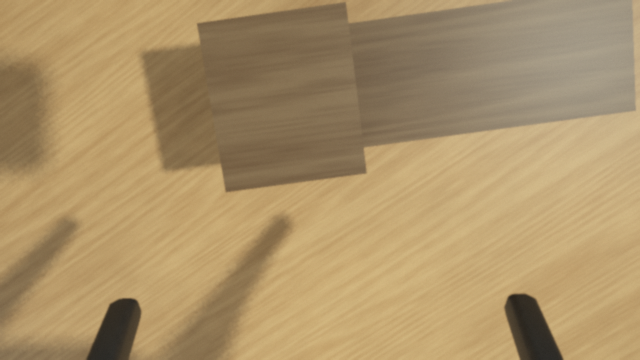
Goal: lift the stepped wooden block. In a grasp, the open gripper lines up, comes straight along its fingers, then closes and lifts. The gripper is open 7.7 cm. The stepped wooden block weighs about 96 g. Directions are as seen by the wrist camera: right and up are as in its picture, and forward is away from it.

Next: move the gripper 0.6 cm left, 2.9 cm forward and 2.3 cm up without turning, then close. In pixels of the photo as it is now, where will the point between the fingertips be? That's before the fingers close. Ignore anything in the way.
(299, 192)

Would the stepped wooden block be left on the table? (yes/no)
yes

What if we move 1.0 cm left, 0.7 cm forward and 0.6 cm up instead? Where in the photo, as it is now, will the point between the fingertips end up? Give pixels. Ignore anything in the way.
(279, 268)

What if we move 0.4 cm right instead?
(342, 304)

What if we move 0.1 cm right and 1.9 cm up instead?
(329, 212)

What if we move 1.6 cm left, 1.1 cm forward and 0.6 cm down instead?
(253, 320)

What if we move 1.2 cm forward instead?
(322, 292)

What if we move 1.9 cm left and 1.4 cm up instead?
(230, 239)
